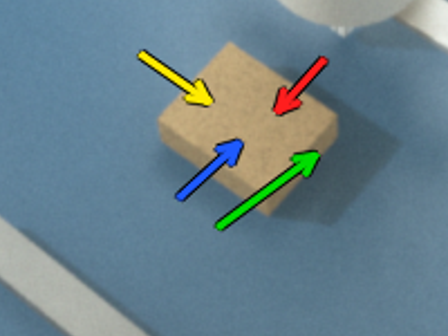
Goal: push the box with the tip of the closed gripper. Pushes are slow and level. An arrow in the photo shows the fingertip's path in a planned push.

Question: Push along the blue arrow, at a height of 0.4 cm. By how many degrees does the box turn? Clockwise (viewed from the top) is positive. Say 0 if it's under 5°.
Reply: 0
